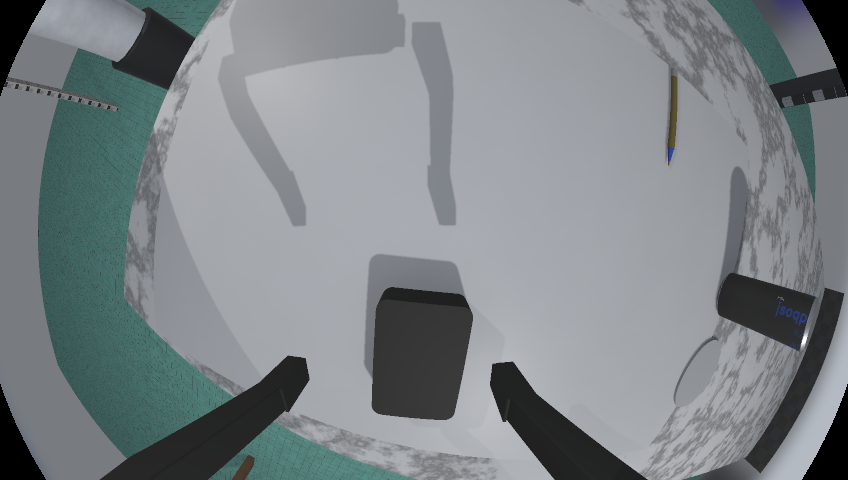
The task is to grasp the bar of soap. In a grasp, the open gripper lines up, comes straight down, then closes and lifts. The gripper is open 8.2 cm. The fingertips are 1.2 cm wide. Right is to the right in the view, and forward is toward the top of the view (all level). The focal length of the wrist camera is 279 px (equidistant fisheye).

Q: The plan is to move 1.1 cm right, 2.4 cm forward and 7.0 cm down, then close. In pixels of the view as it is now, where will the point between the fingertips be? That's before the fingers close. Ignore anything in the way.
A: (423, 282)

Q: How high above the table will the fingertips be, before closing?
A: 0.6 cm

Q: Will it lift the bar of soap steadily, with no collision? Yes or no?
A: No
